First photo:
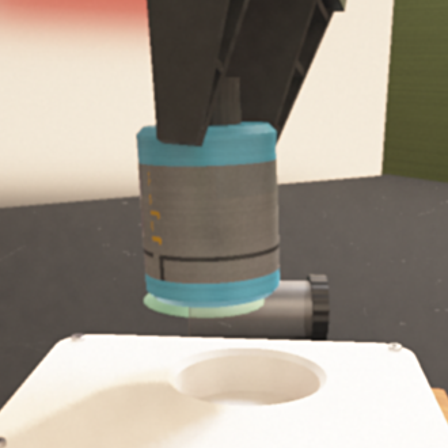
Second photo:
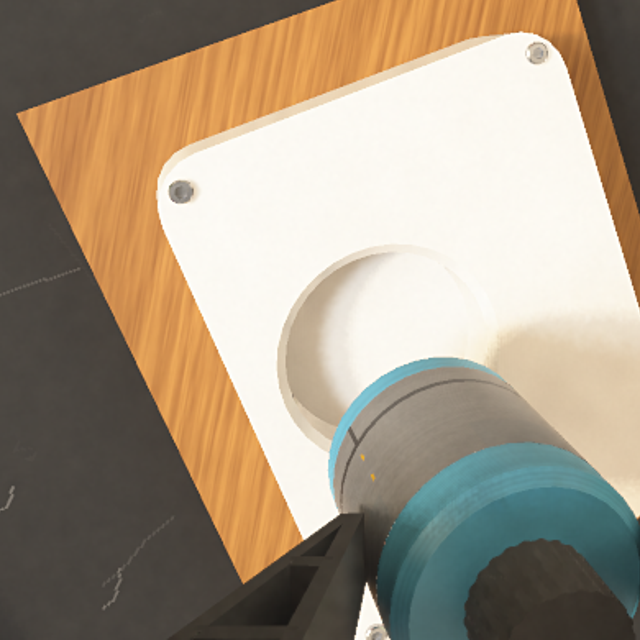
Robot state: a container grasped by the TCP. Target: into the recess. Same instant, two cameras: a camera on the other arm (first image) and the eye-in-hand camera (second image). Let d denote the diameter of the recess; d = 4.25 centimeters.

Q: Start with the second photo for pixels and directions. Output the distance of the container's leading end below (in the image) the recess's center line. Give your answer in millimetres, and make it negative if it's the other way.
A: +10.8

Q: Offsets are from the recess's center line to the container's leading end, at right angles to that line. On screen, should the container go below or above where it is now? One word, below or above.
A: above

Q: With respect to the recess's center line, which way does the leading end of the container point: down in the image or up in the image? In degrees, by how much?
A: up, 3 deg
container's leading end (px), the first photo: (214, 291)
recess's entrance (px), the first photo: (248, 373)
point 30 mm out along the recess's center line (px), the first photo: (250, 274)
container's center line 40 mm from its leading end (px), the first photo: (207, 149)
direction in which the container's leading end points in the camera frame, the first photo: [0.02, 0.96, 0.27]
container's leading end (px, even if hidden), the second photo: (428, 451)
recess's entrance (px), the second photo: (392, 356)
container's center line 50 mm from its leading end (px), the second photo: (539, 617)
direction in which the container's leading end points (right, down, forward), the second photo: [-0.32, -0.23, 0.92]
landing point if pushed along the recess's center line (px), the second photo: (395, 407)
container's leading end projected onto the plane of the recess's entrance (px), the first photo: (213, 368)
